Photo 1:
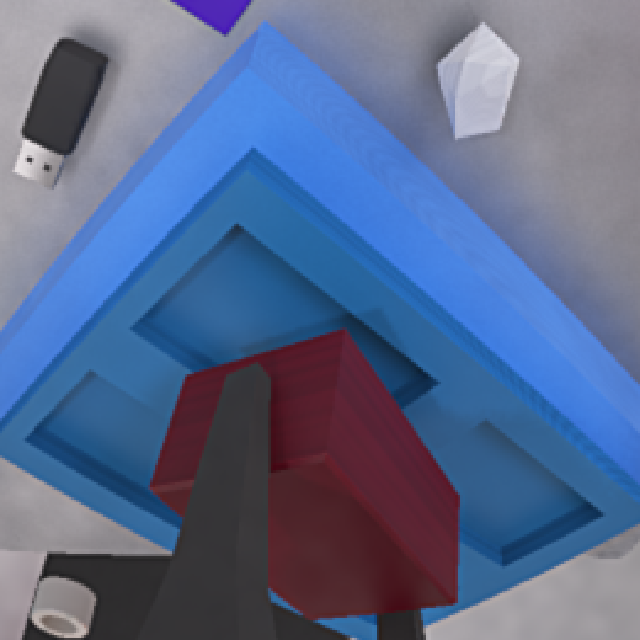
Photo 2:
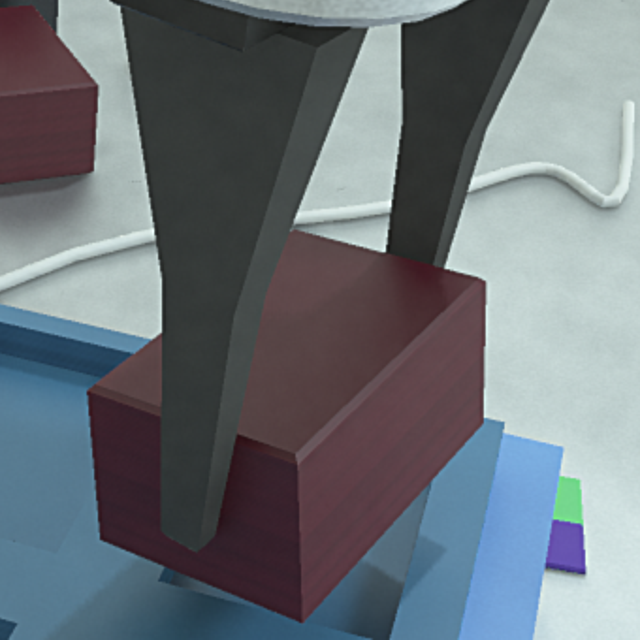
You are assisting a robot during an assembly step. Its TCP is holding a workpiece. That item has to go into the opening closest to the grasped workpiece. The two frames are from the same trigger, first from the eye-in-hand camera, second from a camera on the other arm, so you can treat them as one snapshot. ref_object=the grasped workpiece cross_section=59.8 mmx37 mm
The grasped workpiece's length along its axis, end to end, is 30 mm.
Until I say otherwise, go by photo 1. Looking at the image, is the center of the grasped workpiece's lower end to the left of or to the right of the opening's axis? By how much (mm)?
Right, 11.1 mm

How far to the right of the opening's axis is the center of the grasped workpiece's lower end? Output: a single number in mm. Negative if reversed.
11.1

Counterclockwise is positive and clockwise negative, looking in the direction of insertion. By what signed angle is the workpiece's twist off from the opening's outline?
-18°

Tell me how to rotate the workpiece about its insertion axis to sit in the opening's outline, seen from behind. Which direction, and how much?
Counterclockwise, 18 degrees

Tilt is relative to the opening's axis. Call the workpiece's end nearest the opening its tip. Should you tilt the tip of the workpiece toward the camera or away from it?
away

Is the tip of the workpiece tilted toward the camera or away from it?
toward

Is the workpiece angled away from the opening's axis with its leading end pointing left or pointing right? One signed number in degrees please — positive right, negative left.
5

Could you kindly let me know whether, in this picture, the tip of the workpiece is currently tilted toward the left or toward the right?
The tip is tilted toward the right.

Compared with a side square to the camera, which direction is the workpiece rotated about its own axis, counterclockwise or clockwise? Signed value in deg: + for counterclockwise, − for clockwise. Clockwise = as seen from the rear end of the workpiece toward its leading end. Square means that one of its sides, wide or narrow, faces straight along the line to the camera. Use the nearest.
33

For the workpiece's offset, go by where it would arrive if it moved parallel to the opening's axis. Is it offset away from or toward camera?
Away

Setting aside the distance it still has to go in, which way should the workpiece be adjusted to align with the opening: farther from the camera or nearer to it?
Nearer

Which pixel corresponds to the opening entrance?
(287, 357)

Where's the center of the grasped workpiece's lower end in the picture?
(332, 437)

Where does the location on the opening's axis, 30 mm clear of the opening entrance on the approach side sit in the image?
(277, 460)

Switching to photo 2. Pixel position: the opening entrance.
(312, 499)

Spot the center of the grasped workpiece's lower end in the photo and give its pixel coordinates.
(299, 484)

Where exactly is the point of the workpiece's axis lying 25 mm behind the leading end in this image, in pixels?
(295, 353)

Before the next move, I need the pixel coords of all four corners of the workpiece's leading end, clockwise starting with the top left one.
(108, 543), (298, 373), (475, 429), (300, 622)

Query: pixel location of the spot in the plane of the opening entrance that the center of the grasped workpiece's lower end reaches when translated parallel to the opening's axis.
(290, 551)

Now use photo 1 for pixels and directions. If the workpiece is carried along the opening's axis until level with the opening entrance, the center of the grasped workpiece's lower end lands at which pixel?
(333, 392)
